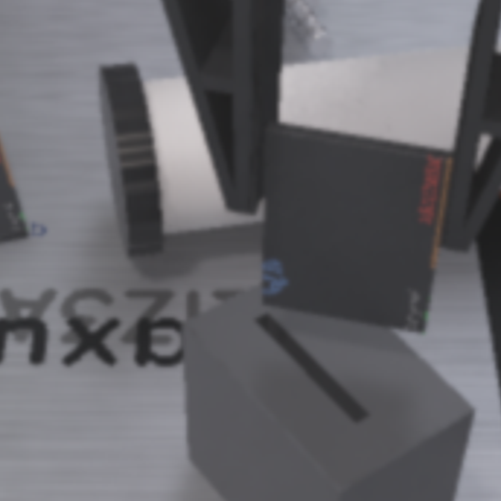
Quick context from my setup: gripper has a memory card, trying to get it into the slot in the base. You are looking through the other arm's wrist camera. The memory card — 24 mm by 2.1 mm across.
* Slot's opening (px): (310, 366)
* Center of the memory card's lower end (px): (344, 315)
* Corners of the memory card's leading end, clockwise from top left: (265, 295), (426, 325), (424, 335), (261, 305)
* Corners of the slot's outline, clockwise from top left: (253, 319), (268, 312), (370, 415), (355, 424)
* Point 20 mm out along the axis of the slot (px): (317, 270)
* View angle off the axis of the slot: 40 deg
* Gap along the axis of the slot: 7.3 mm
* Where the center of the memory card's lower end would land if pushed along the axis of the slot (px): (340, 348)
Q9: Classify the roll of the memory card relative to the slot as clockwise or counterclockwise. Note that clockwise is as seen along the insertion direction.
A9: Counterclockwise
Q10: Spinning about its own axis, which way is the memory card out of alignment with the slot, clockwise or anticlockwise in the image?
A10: It's out anticlockwise.
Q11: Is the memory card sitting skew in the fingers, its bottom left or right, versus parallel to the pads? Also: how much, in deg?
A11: 0 deg
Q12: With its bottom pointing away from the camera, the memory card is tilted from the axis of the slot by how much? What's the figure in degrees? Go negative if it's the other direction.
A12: -1
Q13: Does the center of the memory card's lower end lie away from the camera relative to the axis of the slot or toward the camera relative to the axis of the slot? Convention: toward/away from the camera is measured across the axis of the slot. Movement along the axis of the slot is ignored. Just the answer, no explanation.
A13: Away
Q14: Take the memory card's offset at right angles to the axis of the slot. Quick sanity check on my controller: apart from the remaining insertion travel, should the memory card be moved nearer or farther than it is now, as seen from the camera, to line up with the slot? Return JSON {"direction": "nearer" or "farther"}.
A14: {"direction": "nearer"}
